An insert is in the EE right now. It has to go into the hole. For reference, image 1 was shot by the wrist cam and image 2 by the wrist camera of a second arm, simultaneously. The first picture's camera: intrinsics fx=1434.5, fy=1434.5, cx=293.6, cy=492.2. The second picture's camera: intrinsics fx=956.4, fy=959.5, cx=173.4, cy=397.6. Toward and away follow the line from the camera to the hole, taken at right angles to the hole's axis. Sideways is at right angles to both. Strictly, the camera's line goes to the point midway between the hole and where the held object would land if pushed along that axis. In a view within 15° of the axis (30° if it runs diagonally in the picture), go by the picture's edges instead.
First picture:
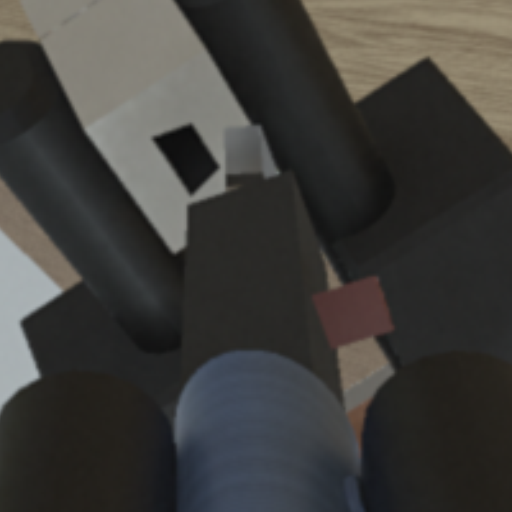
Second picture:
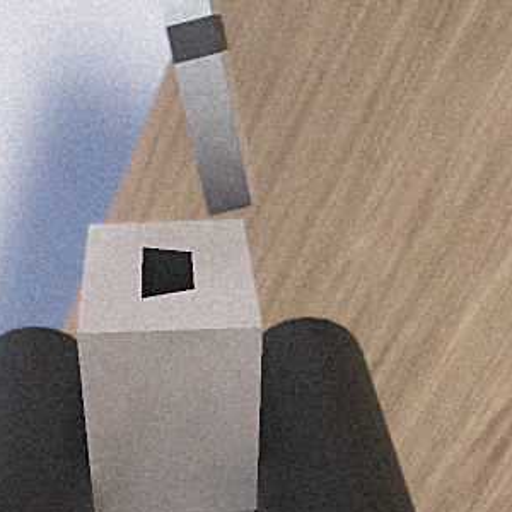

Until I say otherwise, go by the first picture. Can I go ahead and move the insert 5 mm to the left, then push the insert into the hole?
No. Tilt the insert's tail end 12° to the right and 16° further from the camera, pivoting on its tip. Roll it 9° anticlockwise, as seen from its tail end. Then make that move, and slide it straight in.
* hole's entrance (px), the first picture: (188, 156)
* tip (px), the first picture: (253, 155)
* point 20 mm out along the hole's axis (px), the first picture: (268, 293)
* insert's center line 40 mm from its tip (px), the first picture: (268, 428)
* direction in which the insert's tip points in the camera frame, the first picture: [-0.04, -0.60, 0.80]
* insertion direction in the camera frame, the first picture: [-0.35, -0.67, 0.66]
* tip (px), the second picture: (235, 203)
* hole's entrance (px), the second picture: (167, 270)
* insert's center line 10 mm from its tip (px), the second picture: (200, 46)
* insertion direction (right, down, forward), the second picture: [0.03, 0.81, 0.59]
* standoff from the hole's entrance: 5 mm
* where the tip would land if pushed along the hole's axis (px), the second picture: (234, 267)
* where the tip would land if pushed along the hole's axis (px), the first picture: (234, 125)

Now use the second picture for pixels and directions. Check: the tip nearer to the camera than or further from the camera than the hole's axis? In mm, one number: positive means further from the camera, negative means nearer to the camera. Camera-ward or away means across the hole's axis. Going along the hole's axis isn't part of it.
0
